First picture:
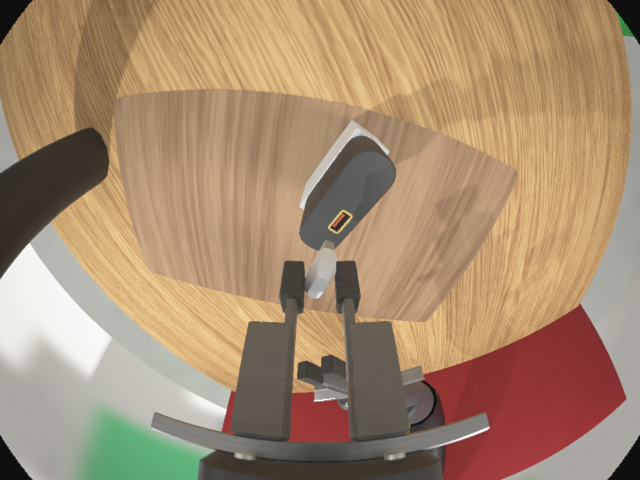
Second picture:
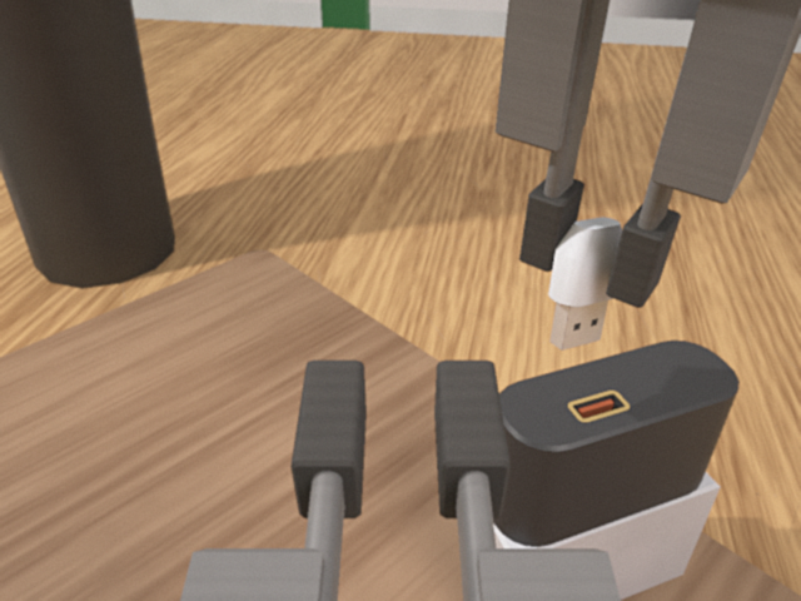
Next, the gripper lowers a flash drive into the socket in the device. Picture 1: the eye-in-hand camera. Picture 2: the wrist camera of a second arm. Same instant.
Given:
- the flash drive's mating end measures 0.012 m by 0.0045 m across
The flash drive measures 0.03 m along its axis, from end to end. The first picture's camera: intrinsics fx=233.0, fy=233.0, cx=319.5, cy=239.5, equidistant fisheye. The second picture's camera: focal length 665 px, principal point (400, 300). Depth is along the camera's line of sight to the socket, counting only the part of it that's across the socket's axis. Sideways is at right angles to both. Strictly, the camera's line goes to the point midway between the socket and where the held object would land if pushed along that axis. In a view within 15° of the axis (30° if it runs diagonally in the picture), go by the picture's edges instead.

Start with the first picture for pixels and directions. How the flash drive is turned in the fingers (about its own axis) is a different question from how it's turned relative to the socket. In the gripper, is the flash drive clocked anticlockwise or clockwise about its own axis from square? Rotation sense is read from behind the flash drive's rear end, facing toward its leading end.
Clockwise
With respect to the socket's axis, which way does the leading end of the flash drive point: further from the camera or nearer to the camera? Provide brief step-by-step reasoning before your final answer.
Leading end at (324, 250)
20 mm back along its center line: (320, 274)
If it were straight, that would be at (322, 279)
The difference has a component of 5.1 px nearer to the camera
At about 1.7 px/mm, that's 5.1 / 1.7 = 3.0 mm
Its rear end leans asin(3.0 / 20) = 9° that way, so its leading end points further from the camera
Final answer: Further
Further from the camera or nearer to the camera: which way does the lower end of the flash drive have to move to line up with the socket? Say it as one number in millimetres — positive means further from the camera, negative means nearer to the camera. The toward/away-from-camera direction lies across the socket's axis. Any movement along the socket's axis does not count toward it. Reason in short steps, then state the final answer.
The first picture: leading end at (324, 250), socket at (340, 222)
The second picture: leading end at (575, 341), socket at (598, 406)
Let g be the gap along the axis, d the offset away from the first picture's camera, and s the offset to the right in the first picture
s ≈ -7.9 mm
In the first picture it looks 13.5 mm out along the axis: 0.52 g + 0.85 d + 0.05 s = 13.5
In the second picture it looks 13.2 mm out along the axis: 0.74 g - 0.66 d - 0.14 s = 13.2
Solving: g = 20.0 mm, d = 4.1 mm
Final answer: -4.1
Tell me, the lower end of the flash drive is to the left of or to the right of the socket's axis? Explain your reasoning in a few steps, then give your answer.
Leading end at (324, 250), socket at (340, 222)
Gap along the axis ≈ 20.0 mm
Pushed straight in, it lands at (325, 228)
Its miss has a component of 14.3 px to the left
Scale that way ≈ 1.81 px/mm
Offset = 14.3 / 1.81 = 7.9 mm
Final answer: Left
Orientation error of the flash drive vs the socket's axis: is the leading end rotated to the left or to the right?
Right
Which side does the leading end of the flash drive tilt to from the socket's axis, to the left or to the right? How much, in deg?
Right, 3°
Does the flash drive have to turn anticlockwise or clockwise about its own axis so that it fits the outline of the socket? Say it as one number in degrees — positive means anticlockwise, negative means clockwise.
-7
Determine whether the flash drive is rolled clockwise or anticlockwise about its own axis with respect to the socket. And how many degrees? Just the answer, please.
Anticlockwise, 7°
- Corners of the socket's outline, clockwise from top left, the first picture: (343, 211), (350, 216), (337, 232), (329, 227)
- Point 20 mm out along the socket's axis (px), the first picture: (340, 244)
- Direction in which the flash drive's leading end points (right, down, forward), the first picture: [0.10, -0.45, 0.89]
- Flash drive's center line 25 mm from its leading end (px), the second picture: (593, 242)
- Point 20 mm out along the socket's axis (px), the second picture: (613, 344)
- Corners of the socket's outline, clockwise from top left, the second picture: (571, 405), (613, 393), (626, 406), (583, 419)
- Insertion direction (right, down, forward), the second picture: [0.00, 0.82, 0.58]
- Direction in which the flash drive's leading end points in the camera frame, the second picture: [-0.05, 0.89, 0.45]
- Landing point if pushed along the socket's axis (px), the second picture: (562, 403)
